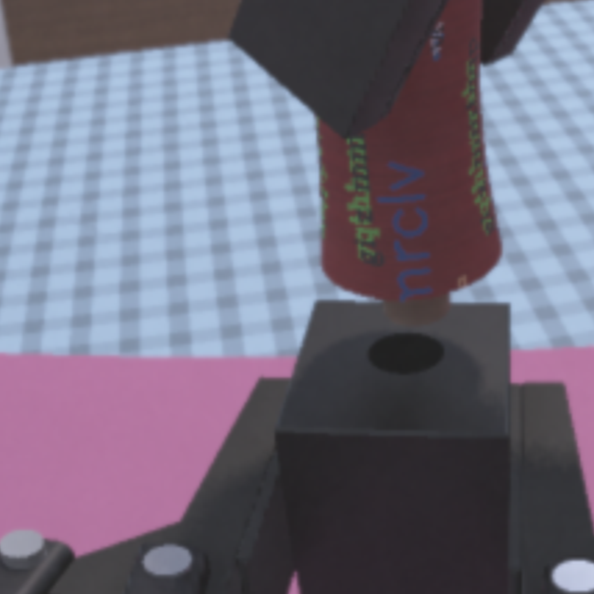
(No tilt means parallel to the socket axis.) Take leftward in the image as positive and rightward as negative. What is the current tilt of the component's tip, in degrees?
-3°
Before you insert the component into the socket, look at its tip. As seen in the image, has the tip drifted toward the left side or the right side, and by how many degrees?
The right side, 3 degrees
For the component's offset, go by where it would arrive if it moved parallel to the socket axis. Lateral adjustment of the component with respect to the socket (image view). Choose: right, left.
Left
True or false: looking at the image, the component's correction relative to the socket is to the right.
False
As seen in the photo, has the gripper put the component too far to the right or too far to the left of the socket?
It has put it too far to the right.
